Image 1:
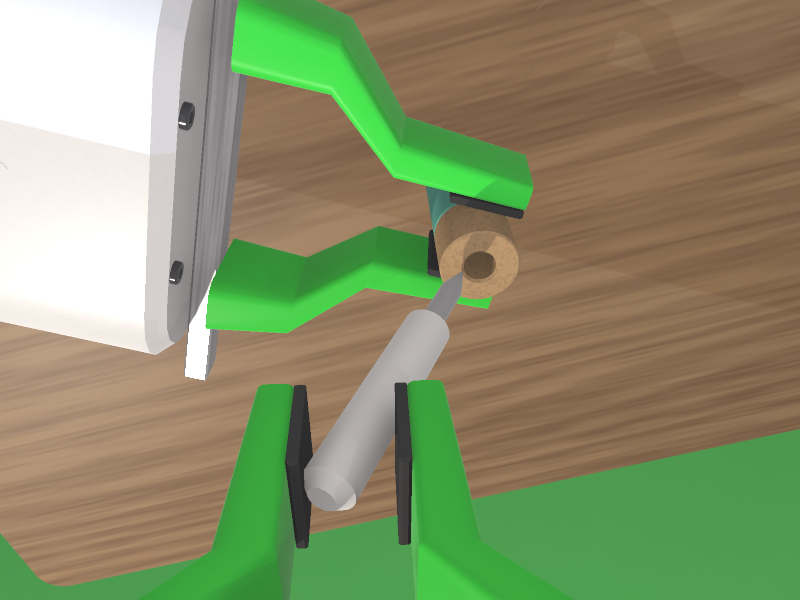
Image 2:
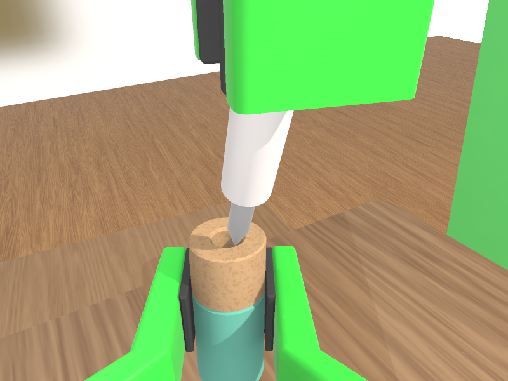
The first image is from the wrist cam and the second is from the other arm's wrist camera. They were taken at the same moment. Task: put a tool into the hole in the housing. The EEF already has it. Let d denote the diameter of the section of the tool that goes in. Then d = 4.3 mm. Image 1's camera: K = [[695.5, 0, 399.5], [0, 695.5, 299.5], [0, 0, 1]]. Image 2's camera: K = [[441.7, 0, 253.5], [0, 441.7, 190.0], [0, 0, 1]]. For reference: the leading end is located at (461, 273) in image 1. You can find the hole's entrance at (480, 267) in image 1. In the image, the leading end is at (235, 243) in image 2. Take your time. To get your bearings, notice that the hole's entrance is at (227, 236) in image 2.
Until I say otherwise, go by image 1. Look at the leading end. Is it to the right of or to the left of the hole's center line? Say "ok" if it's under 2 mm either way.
Left
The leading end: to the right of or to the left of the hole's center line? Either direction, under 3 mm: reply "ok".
Left
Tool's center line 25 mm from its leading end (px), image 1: (415, 348)
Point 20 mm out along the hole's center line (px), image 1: (495, 328)
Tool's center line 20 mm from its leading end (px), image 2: (247, 183)
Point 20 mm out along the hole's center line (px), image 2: (224, 148)
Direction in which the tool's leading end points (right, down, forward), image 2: [-0.13, 0.60, 0.79]
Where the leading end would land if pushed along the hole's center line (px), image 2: (235, 246)
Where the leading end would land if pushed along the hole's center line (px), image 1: (461, 271)
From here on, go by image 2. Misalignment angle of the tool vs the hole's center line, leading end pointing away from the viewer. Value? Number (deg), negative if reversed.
24.7
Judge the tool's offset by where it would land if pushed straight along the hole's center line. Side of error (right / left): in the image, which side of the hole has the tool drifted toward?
Right
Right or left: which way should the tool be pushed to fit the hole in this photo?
It should be pushed to the left.
